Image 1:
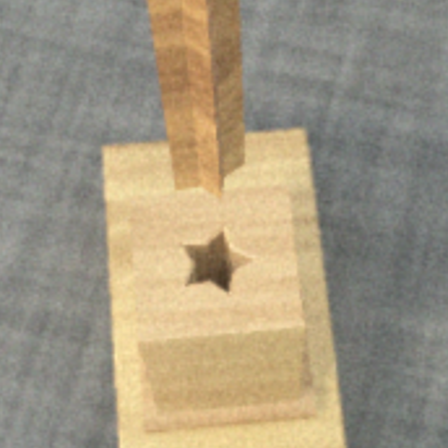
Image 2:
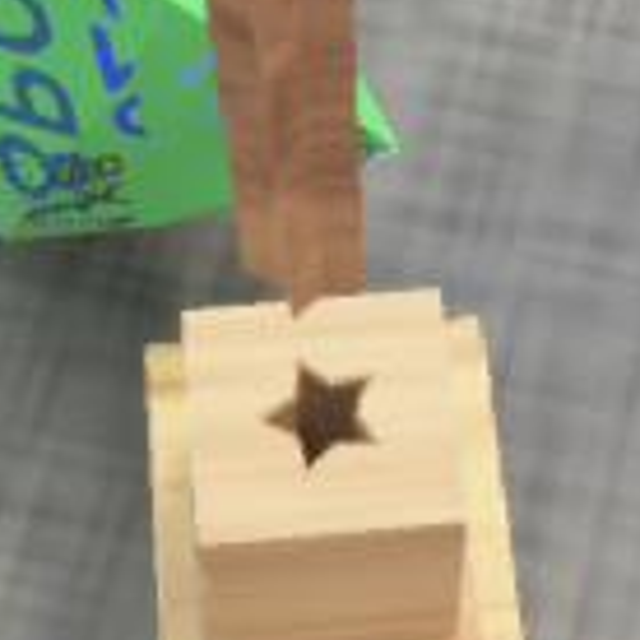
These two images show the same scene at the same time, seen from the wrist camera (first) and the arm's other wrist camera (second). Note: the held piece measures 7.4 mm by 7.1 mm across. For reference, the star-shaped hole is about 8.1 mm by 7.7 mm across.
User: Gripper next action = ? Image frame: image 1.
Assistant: It's lined up and straight, so slide it straight in.
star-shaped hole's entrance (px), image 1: (214, 261)
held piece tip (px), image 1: (206, 169)
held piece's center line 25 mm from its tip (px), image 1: (190, 8)
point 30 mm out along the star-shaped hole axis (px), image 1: (201, 118)
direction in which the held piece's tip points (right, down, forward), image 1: [0.02, 0.36, 0.93]
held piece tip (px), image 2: (308, 268)
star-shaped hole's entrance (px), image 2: (321, 413)
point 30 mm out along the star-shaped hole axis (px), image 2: (301, 187)
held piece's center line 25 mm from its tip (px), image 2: (287, 14)
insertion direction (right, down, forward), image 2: [0.02, 0.36, 0.93]
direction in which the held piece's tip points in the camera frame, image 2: [0.02, 0.36, 0.93]
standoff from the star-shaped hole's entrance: 21 mm
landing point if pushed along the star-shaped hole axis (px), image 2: (321, 413)
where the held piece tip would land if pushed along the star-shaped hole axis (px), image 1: (214, 261)
